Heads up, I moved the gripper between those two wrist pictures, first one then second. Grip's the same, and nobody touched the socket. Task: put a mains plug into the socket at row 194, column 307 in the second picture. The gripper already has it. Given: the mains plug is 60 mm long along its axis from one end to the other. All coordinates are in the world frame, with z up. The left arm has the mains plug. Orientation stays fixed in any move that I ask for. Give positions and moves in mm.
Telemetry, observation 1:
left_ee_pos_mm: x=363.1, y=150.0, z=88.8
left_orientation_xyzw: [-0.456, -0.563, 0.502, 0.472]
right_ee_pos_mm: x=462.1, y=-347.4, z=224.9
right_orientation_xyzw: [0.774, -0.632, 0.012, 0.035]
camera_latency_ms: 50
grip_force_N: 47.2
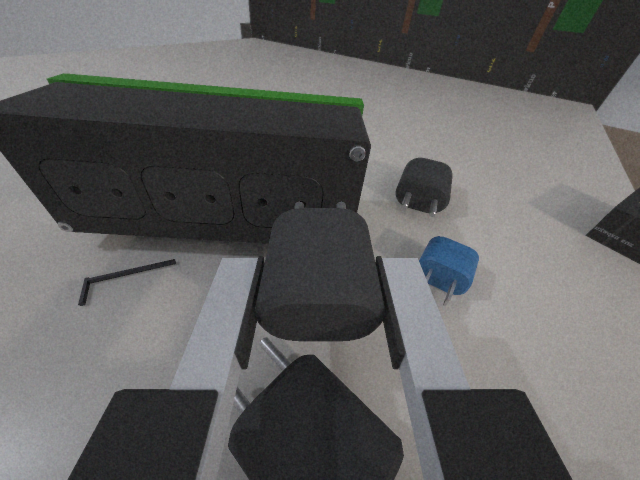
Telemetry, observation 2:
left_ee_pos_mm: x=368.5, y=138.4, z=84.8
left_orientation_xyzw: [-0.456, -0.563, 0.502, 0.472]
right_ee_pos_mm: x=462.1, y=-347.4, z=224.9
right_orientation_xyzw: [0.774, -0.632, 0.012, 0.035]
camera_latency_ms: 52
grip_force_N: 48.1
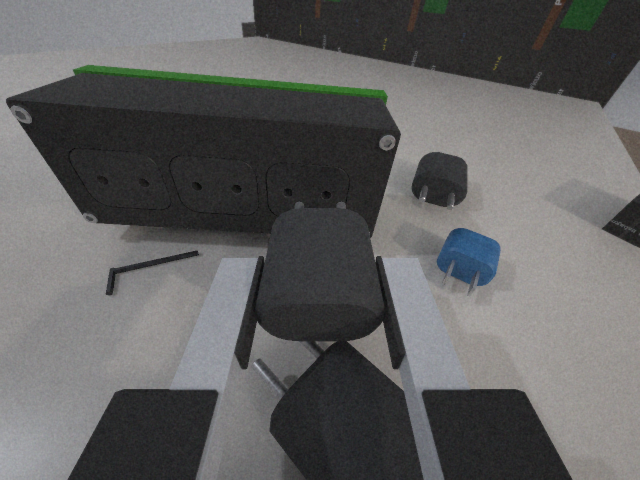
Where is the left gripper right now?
x=368.5, y=138.4, z=84.8
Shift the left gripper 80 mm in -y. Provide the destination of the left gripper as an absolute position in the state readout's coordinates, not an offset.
x=368.5, y=58.4, z=84.8
